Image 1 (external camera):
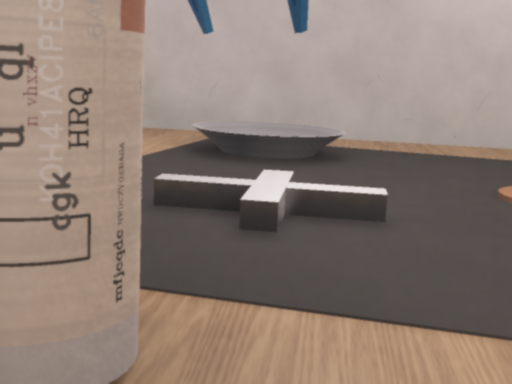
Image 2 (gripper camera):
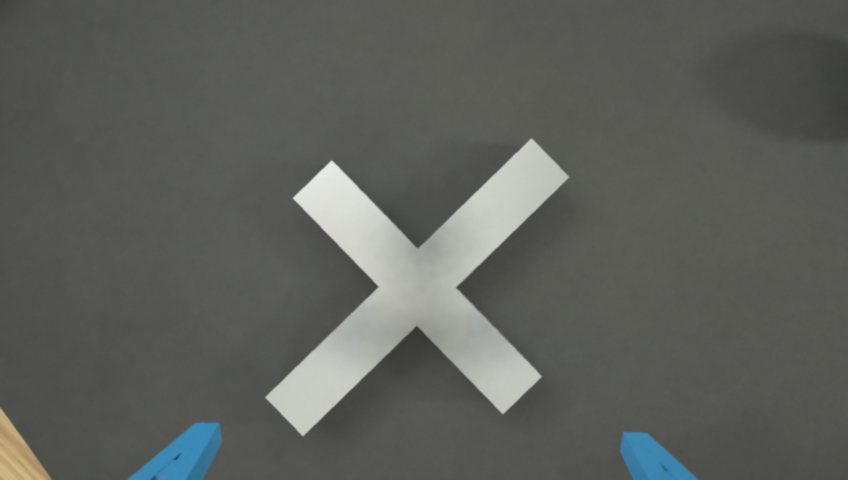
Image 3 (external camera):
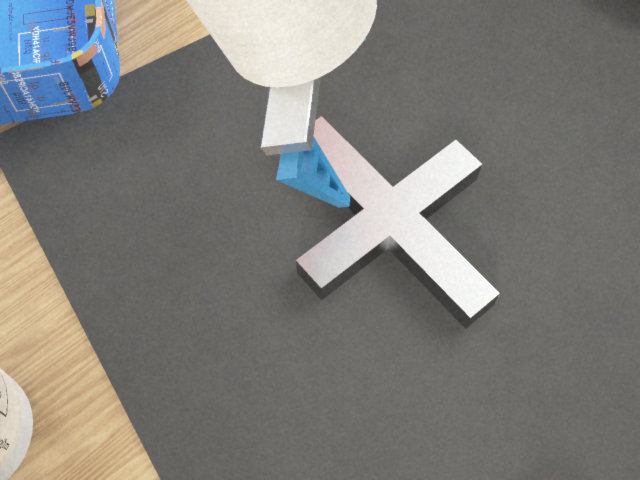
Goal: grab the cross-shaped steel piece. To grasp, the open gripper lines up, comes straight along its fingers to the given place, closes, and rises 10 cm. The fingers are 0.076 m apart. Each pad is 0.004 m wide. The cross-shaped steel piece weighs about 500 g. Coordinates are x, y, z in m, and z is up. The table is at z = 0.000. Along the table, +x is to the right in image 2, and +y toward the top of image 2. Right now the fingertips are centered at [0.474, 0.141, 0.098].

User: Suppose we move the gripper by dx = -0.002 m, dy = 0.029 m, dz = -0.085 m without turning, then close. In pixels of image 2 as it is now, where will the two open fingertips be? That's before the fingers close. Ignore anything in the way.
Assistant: [310, 262] and [523, 267]

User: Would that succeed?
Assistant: Yes
